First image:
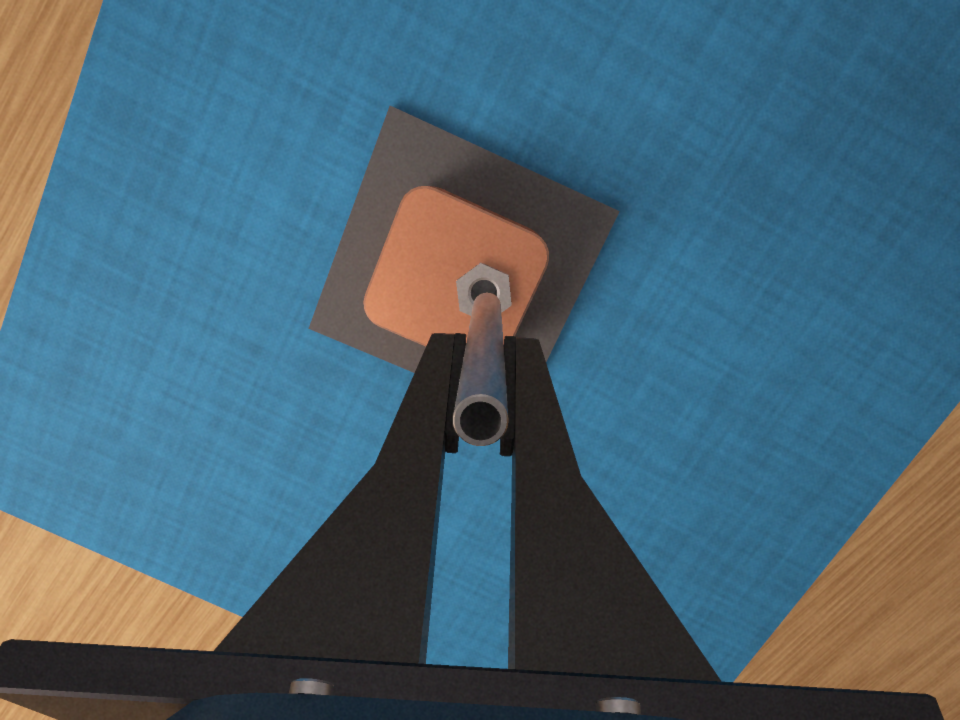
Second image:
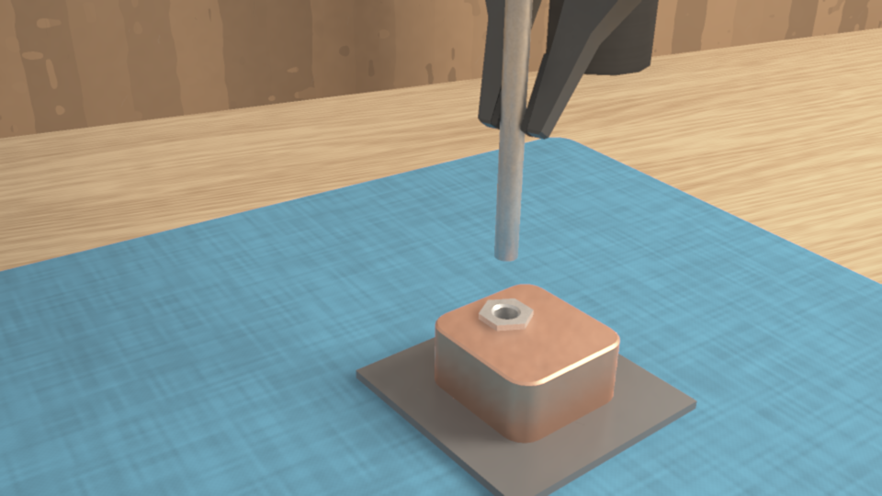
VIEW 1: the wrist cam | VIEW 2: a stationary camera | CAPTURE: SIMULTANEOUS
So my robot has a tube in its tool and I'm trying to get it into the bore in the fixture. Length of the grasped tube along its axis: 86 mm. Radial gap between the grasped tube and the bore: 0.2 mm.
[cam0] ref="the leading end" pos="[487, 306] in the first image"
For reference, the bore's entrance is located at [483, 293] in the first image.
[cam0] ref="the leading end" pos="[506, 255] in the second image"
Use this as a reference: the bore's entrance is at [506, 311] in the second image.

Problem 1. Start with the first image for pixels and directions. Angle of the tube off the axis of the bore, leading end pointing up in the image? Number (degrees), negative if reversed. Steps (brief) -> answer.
Leading end at [487, 306]
50 mm back along its center line: [484, 353]
If it were straight, that would be at [484, 353]
The difference has a component of 0.0 px up in the image
At about 4.83 px/mm, that's 0.0 / 4.83 = 0.0 mm
Its back end leans asin(0.0 / 50) = 0° that way
Answer: 0
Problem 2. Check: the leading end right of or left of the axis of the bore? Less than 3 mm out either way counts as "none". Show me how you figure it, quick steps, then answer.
Leading end at [487, 306], bore at [483, 293]
Gap along the axis ≈ 21.2 mm
Pushed straight in, it lands at [487, 294]
Its miss has a component of 3.8 px right
Scale that way ≈ 3.18 px/mm
Offset = 3.8 / 3.18 = 1.2 mm
Answer: none
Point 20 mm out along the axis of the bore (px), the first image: [482, 305]
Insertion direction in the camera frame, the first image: [0.02, -0.27, 0.96]
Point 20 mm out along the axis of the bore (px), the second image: [508, 260]
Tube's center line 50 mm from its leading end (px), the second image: [513, 111]
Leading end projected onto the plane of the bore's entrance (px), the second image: [503, 310]
